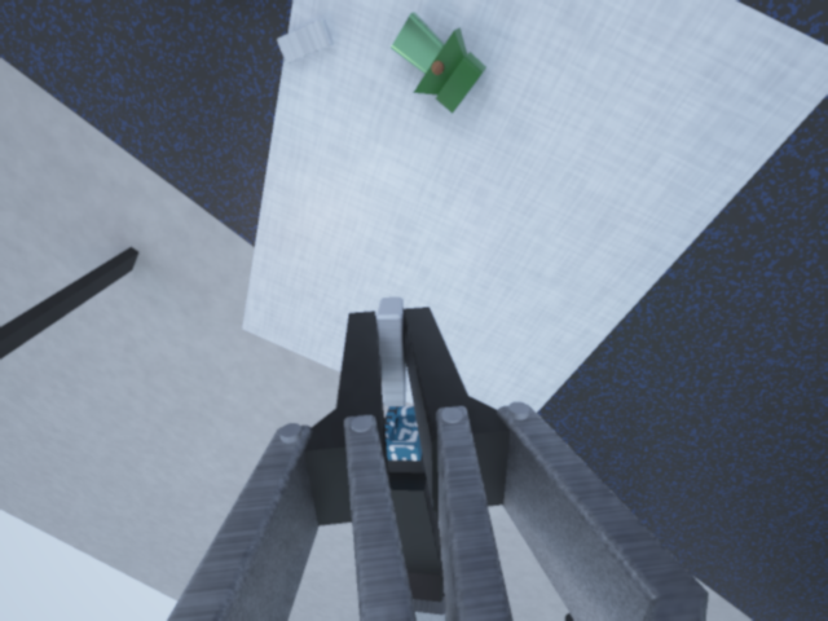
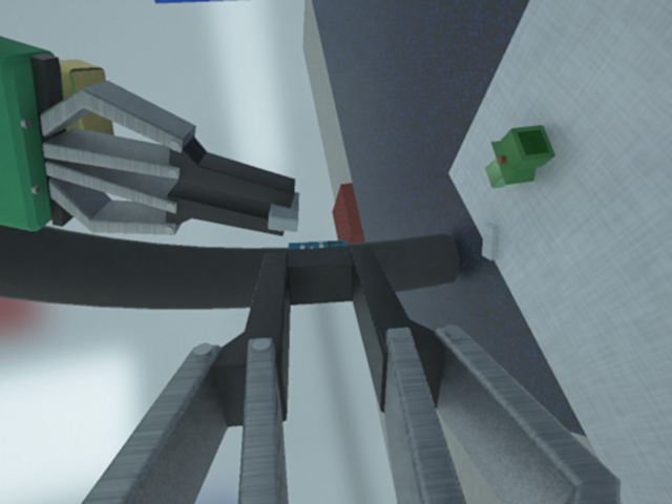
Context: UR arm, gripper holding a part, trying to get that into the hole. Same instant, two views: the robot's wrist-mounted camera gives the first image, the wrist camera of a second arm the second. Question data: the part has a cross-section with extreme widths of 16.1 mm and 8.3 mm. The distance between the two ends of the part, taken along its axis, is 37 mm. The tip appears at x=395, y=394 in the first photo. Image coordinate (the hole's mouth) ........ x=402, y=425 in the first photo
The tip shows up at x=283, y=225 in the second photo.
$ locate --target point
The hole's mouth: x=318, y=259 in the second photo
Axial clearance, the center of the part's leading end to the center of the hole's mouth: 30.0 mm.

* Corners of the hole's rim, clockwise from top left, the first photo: x=396, y=412, x=416, y=412, x=408, y=438, x=387, y=438
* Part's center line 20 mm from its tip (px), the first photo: x=392, y=349
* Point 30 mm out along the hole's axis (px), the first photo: x=388, y=369
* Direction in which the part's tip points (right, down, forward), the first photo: [0.03, 0.90, 0.44]
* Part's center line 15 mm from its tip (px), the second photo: x=284, y=212
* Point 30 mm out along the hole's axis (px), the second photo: x=315, y=235
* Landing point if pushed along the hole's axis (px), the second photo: x=280, y=248
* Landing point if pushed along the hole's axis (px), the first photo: x=409, y=453

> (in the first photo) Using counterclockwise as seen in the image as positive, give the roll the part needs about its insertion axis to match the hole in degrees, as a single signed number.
-10

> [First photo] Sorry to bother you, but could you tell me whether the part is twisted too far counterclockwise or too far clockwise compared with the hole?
Counterclockwise

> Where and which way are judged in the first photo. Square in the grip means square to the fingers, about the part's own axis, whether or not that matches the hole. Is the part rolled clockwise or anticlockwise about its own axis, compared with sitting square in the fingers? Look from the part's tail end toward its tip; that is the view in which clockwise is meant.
Clockwise

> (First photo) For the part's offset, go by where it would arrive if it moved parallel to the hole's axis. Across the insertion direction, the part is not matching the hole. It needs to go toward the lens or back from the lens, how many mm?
Back from the lens, 19 mm.

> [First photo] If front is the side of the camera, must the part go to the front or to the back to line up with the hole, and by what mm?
To the back, 19 mm.

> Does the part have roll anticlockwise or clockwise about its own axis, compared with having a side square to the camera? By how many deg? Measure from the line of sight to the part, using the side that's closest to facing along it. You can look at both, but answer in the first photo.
5° clockwise

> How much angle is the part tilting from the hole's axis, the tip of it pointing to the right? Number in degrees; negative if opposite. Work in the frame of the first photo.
-8

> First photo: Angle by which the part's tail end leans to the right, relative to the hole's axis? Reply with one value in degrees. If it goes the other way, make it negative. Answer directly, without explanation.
8
